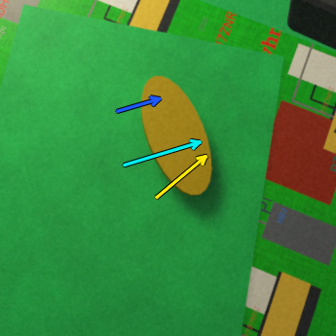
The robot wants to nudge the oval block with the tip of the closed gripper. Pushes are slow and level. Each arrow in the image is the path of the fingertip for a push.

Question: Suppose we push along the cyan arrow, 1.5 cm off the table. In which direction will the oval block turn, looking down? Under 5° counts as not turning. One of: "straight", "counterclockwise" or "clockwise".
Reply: counterclockwise

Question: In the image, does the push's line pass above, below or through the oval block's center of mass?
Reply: Below it

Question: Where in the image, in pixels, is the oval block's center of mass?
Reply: (175, 135)

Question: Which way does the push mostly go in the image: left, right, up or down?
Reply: right

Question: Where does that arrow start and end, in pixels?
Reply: From (124, 165) to (199, 142)
